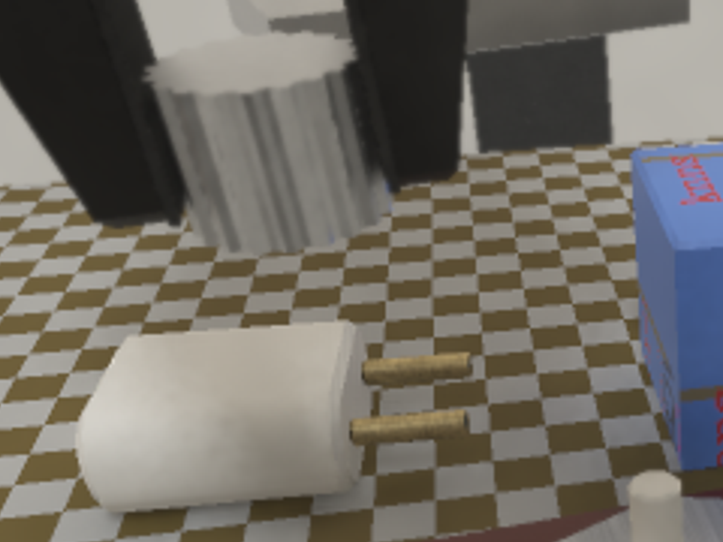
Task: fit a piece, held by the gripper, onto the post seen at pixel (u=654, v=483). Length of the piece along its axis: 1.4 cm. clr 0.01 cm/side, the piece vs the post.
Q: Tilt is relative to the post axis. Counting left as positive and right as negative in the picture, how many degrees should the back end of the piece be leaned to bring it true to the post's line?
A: -2°
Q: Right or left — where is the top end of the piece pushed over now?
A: It is pushed over to the left.
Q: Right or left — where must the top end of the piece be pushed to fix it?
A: It must be pushed to the right.
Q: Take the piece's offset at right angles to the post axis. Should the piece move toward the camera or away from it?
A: toward
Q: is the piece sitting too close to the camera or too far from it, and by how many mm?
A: too far from the camera, 15.3 mm
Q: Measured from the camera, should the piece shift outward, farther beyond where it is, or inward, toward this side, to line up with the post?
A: Inward
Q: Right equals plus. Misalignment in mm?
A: -29.8 mm
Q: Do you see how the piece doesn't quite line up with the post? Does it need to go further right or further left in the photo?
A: It needs to go further right.
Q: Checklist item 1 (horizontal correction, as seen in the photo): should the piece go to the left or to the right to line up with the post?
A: Right
